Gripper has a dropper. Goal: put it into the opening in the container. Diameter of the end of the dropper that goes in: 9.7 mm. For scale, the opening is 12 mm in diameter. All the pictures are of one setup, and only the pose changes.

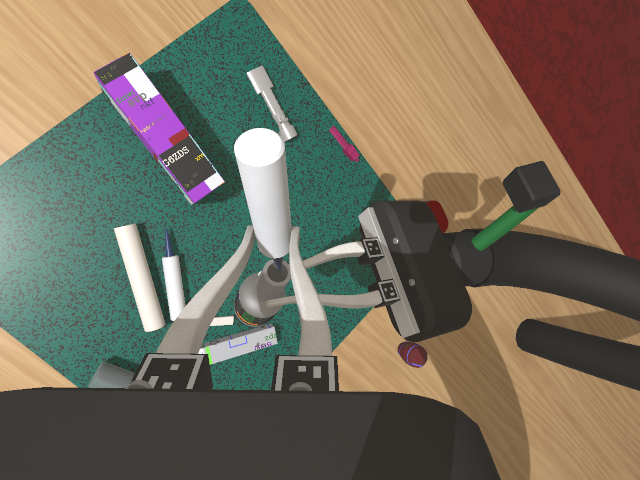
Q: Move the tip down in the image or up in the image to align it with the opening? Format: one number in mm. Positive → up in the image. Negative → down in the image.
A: -1.3
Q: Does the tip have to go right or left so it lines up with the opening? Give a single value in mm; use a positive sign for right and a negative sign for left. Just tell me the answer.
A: -0.8
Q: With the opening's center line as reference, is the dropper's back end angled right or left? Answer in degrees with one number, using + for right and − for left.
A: -17

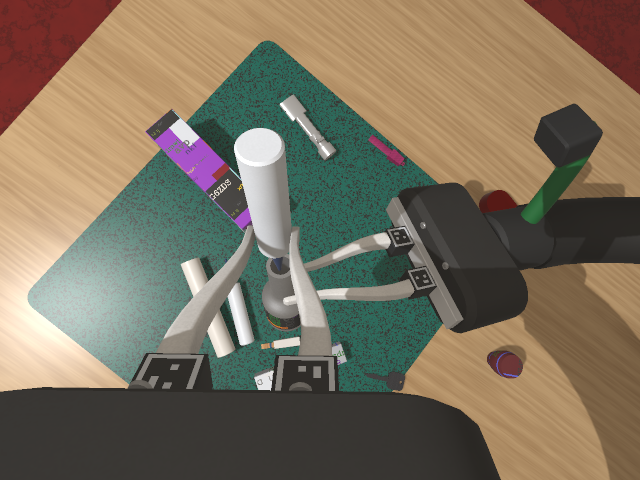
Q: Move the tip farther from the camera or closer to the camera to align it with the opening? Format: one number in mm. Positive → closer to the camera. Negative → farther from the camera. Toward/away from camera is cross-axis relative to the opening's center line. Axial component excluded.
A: -2.7
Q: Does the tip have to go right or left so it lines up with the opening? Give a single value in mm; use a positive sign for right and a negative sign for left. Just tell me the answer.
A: 0.9
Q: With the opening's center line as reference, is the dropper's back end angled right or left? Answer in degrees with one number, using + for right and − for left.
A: 0

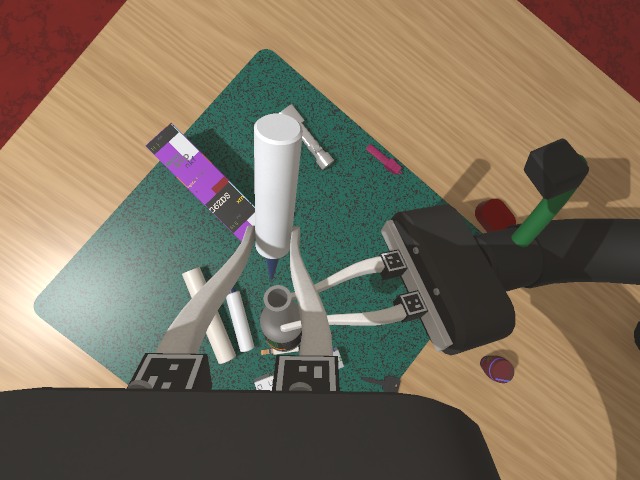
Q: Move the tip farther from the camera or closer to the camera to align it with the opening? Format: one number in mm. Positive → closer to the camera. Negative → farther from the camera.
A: 4.4
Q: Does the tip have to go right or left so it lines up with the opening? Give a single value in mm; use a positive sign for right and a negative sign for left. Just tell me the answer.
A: 1.0
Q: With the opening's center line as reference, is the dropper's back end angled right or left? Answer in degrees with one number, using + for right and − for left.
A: 8

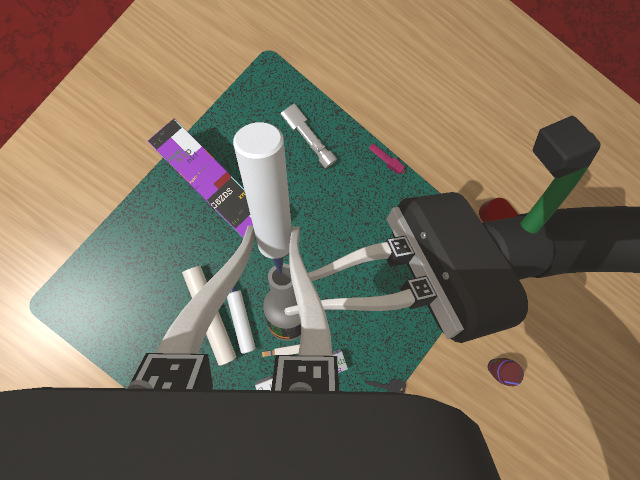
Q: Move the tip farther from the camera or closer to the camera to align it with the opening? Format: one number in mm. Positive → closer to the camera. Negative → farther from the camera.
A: -0.2
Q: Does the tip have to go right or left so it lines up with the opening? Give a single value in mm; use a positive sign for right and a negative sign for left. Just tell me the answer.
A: 0.9
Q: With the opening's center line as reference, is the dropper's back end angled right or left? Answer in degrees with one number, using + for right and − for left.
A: -1

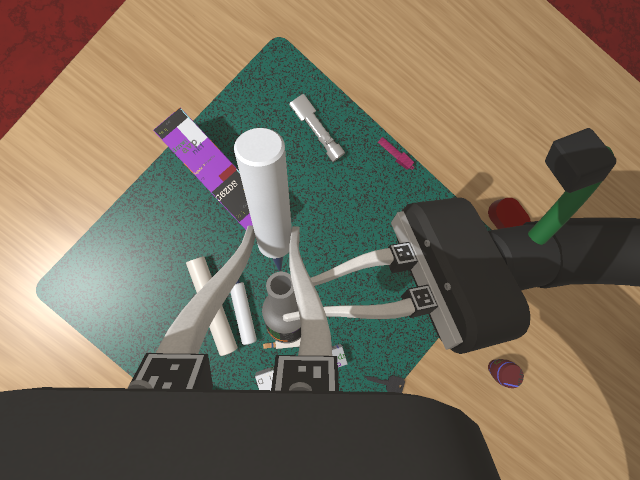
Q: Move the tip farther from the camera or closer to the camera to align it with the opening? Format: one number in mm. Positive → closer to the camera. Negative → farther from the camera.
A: 7.1
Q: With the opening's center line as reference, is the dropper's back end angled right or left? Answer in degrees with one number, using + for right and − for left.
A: 0

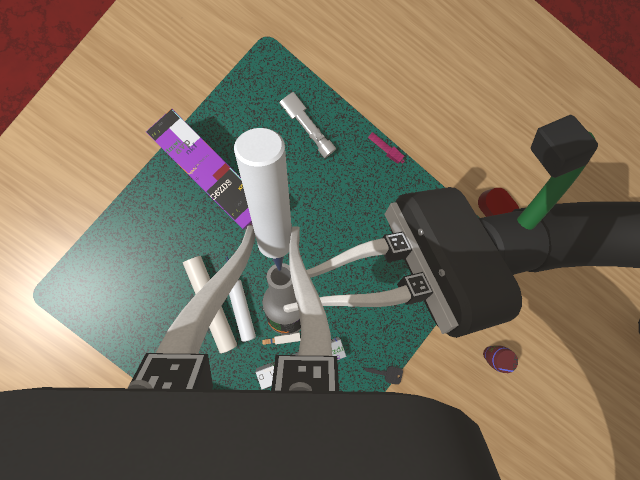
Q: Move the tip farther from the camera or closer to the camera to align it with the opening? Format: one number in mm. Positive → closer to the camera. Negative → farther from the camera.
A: 0.0
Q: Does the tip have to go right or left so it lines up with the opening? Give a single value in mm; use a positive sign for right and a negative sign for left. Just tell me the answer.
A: 0.0
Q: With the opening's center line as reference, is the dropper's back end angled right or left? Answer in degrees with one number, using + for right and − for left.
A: 0

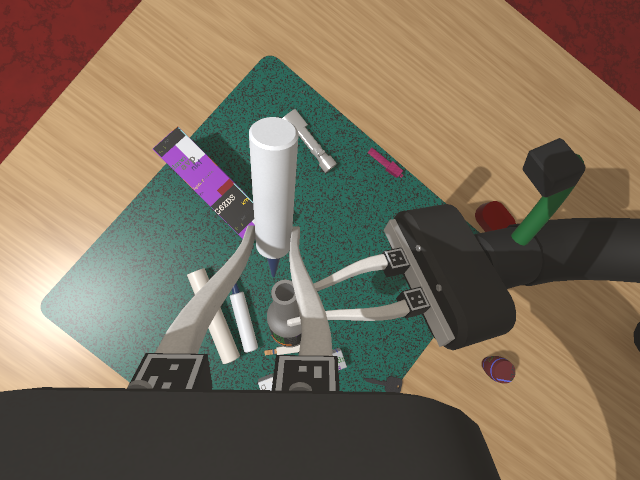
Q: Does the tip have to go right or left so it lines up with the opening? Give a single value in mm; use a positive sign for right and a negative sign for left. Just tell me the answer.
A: 4.9
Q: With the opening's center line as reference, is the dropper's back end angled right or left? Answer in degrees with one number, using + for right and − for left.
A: 5

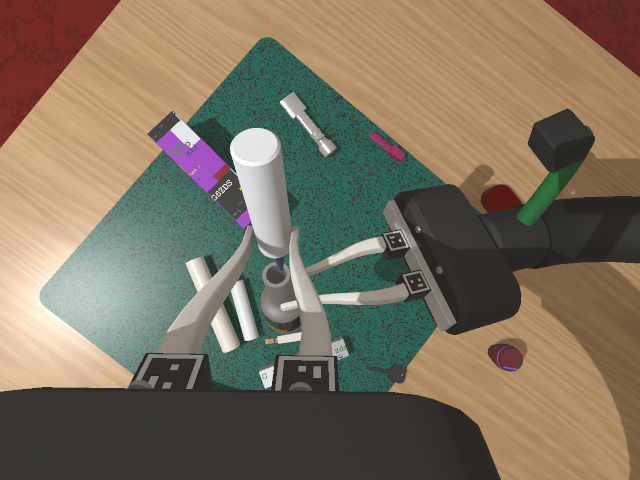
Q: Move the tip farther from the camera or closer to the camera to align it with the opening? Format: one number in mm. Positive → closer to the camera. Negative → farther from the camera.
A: -2.2
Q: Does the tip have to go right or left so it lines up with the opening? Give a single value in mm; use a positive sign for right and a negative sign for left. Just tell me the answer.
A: -3.6
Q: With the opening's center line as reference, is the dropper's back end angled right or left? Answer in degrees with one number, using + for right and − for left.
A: 0
